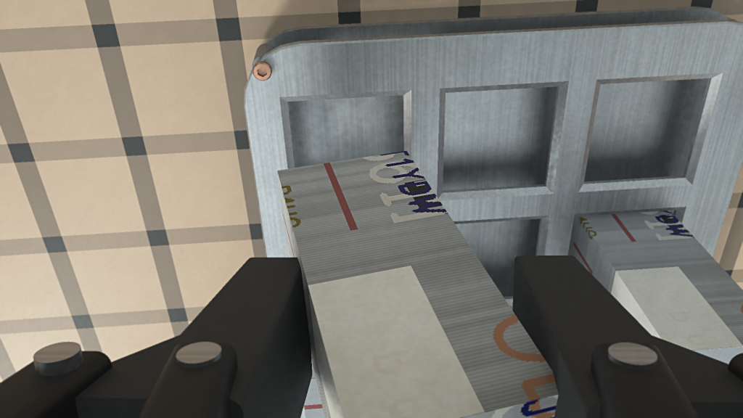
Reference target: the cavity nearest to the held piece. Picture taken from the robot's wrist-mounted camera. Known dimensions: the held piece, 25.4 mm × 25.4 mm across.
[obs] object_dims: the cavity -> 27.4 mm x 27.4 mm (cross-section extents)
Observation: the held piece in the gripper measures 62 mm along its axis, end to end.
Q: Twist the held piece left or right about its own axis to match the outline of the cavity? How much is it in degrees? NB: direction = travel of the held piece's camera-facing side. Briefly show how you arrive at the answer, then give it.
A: Across its leading end, its midline runs from (284,225) to (406,204)
Matched to the cavity, that would run from (284,225) to (406,205)
So it's rolled about 0°
So: 0 degrees
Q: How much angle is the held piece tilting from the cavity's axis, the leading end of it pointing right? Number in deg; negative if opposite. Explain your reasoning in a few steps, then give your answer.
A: Leading end at (346,215)
30 mm back along its center line: (387,313)
If it were straight, that would be at (353,313)
The difference has a component of 33.9 px right
At about 6.15 px/mm, that's 33.9 / 6.15 = 5.5 mm
Its rear end leans asin(5.5 / 30) = 11° that way, so its leading end points left
So: -11
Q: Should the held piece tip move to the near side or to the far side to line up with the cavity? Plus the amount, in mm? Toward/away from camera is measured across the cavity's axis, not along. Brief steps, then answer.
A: Leading end at (346,215), cavity at (349,152)
Gap along the axis ≈ 30.5 mm
Pushed straight in, it lands at (342,149)
Its miss has a component of 4.0 px to the near side
Scale that way ≈ 3.68 px/mm
Offset = 4.0 / 3.68 = 1.1 mm
So: far side, 1.1 mm
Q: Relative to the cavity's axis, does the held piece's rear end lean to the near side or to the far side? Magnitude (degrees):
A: far side, 2 degrees
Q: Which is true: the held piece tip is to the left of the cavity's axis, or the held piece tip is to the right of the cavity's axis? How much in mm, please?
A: left, 1.5 mm
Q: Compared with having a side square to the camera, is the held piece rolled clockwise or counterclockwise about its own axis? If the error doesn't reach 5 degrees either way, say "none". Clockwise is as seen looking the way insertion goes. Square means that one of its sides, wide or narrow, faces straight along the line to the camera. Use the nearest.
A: clockwise
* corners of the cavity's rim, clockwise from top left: (287,103), (404,97), (404,197), (298,204)
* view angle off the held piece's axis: 35 degrees
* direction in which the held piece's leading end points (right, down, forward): [-0.25, -0.53, 0.81]
